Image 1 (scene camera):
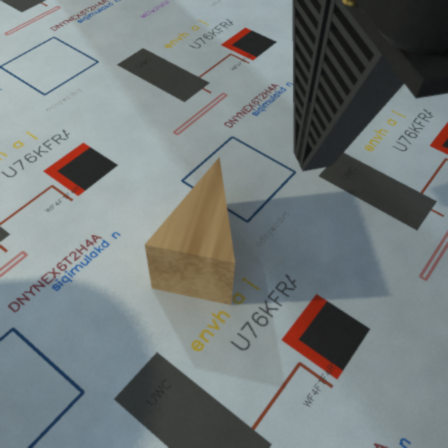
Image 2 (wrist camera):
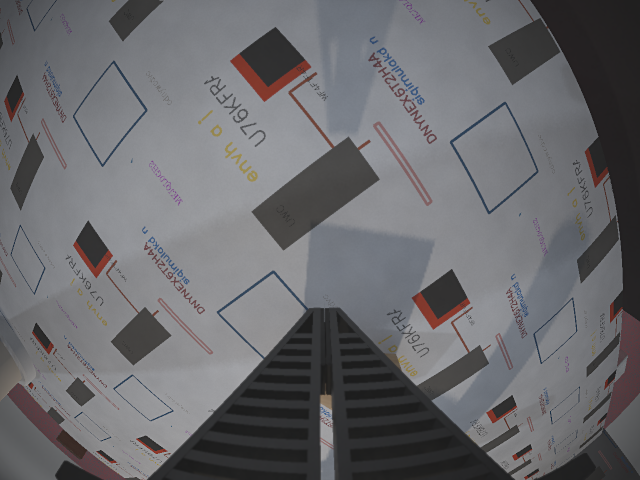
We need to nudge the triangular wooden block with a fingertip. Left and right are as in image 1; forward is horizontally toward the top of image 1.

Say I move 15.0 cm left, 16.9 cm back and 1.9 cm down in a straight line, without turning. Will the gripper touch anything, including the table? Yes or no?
Yes
